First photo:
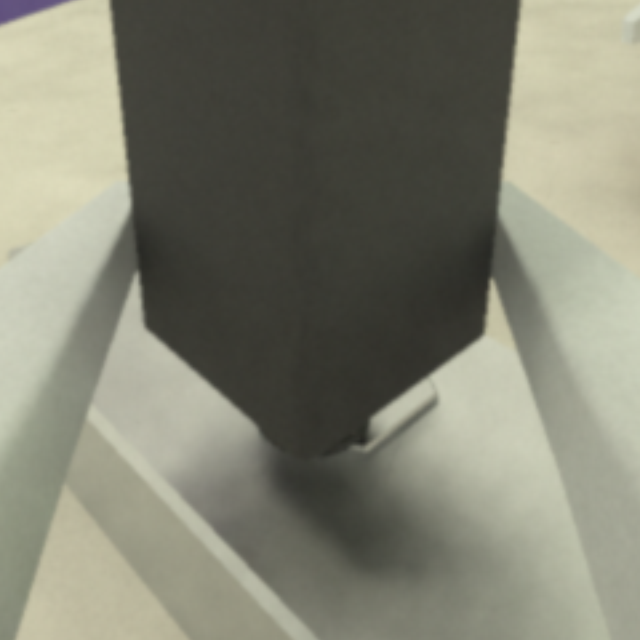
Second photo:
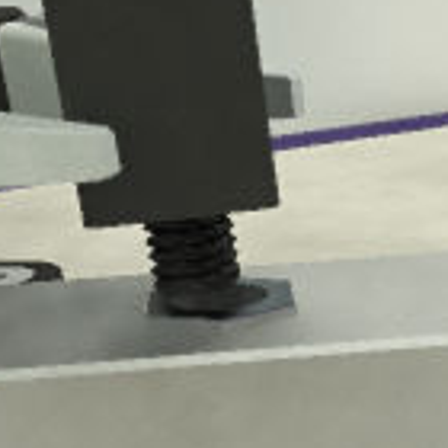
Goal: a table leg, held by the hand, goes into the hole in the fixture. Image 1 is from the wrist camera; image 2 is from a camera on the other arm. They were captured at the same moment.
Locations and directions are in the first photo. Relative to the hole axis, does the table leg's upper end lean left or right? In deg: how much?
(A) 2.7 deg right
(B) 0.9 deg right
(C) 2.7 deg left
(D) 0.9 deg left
A
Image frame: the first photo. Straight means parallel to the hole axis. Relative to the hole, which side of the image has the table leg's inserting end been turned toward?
Left
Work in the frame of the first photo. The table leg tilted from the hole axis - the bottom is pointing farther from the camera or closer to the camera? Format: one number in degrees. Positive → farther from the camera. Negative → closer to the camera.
1.0
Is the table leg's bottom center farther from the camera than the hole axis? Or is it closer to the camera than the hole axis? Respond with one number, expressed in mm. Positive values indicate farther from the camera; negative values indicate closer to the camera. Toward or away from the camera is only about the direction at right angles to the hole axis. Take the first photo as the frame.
-8.5
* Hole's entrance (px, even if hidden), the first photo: (337, 375)
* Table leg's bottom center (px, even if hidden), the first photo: (313, 415)
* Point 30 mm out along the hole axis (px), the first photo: (330, 193)
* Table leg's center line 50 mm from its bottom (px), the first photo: (313, 64)
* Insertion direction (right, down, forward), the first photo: [0.05, 0.90, 0.43]
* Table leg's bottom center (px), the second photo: (197, 282)
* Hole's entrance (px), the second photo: (220, 296)
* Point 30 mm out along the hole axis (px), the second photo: (200, 116)
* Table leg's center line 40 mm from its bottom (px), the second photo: (159, 46)
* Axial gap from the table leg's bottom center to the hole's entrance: 0.5 mm
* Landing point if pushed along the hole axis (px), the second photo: (198, 285)
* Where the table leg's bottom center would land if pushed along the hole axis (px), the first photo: (313, 418)
